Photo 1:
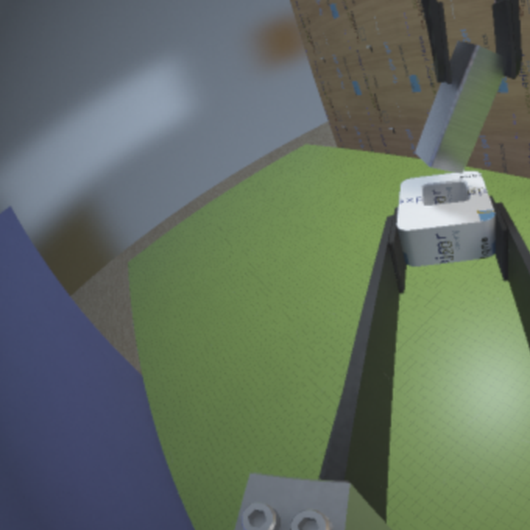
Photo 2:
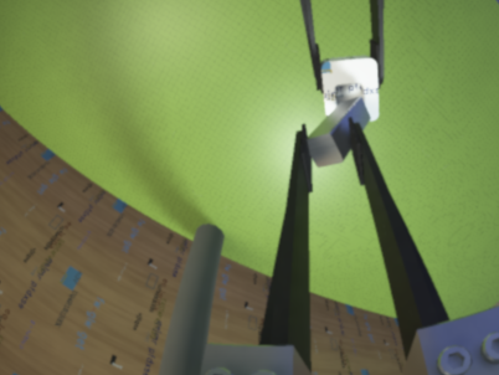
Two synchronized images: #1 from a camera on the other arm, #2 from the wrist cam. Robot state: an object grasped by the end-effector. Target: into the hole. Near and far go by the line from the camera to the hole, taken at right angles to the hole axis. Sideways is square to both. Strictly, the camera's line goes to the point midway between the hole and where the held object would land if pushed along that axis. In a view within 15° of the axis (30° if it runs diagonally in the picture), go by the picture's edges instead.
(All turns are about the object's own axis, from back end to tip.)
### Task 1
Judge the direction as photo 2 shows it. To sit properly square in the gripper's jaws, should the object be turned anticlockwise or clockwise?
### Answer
Clockwise
